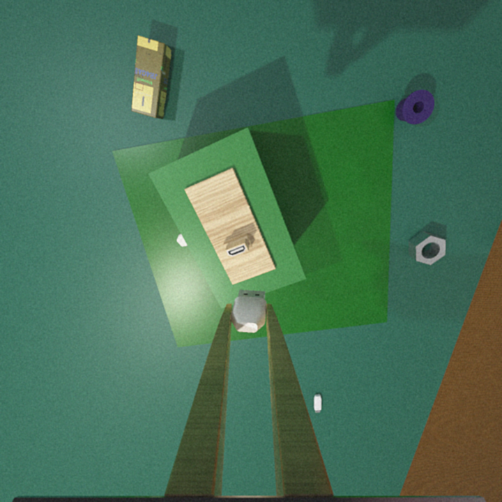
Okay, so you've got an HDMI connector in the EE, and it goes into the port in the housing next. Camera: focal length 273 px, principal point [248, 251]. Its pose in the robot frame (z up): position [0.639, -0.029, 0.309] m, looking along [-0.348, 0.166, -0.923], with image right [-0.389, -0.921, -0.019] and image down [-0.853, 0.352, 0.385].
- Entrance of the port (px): [236, 250]
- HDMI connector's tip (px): [252, 293]
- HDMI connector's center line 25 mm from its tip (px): [247, 323]
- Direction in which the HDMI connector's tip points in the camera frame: [0.11, -0.42, 0.90]
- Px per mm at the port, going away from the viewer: 1.1
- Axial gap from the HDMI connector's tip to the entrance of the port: 74.9 mm
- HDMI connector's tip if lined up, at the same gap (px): [228, 302]
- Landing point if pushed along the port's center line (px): [252, 244]
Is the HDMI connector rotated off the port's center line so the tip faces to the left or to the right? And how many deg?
Right, 5.0°
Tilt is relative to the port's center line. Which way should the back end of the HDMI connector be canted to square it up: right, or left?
It should be canted right.
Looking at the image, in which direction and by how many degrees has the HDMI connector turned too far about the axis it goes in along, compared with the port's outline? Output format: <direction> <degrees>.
clockwise 22.9
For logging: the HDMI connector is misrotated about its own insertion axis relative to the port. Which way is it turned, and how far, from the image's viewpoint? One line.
clockwise 22.9 degrees
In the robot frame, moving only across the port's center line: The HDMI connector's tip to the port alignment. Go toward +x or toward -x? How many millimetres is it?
-x, 0.3 mm
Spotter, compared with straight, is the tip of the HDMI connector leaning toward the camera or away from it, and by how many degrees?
Toward the camera, 3.0°
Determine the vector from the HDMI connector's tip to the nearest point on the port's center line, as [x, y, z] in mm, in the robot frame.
[-0.3, 14.3, 0.0]
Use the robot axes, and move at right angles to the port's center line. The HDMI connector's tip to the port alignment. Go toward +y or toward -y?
+y
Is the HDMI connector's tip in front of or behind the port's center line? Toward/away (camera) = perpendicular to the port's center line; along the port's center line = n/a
In front
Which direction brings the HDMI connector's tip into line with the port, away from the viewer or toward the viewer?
Away
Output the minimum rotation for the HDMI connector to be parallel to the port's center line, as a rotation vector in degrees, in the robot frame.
[6, 0, 0]
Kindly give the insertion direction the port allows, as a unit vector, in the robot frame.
[0.00, 0.00, -1.00]
